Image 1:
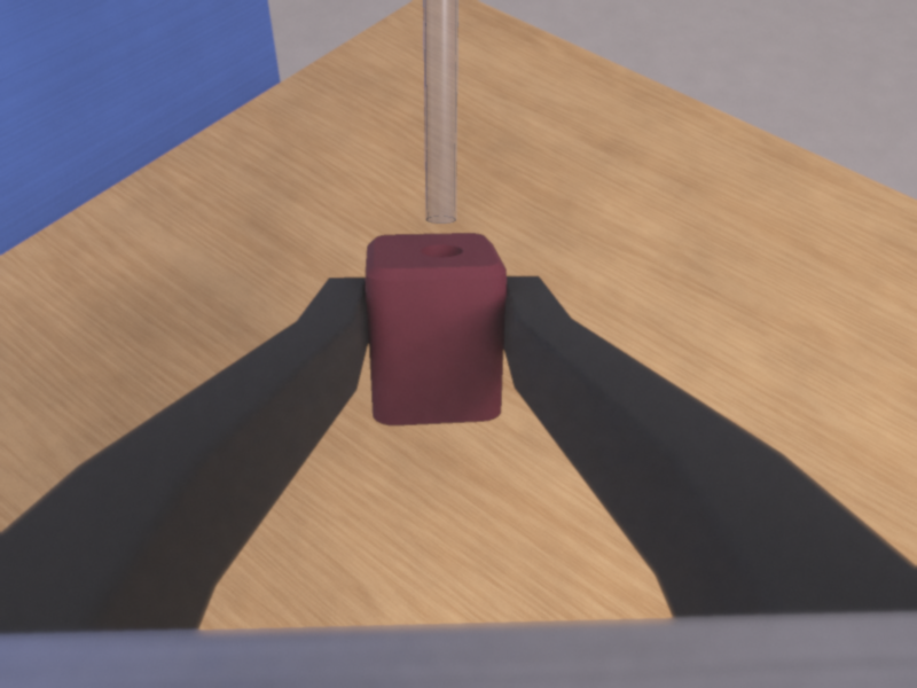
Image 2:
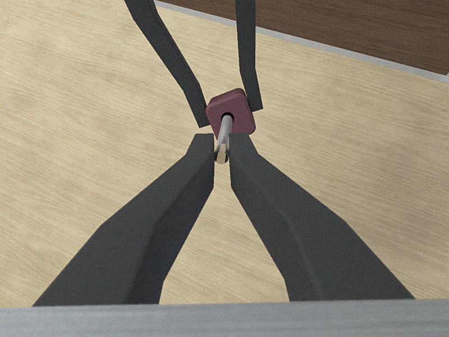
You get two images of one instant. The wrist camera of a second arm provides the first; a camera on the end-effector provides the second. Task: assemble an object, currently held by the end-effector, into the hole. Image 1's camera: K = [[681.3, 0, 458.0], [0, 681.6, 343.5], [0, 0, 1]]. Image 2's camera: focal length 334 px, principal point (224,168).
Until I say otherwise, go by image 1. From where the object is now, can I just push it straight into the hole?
Yes. It's lined up and straight, so push it straight in.

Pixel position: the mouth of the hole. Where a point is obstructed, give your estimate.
(441,250)

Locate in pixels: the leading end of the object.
(441,219)

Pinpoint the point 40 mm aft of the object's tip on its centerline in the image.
(440,12)

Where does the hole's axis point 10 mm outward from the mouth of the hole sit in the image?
(441,205)

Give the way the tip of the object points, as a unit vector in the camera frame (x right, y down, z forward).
[-0.01, 0.91, 0.41]

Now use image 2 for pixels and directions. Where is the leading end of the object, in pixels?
(227,120)

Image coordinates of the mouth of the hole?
(227,118)

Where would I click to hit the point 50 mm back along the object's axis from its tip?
(224,139)

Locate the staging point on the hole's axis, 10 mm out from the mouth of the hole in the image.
(227,121)

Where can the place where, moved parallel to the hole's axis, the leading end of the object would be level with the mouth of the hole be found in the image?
(227,118)

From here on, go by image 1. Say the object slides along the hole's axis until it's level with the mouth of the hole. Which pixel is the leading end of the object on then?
(441,251)

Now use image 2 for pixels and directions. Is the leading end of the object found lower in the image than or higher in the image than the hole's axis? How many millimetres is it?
Higher, 0.5 mm
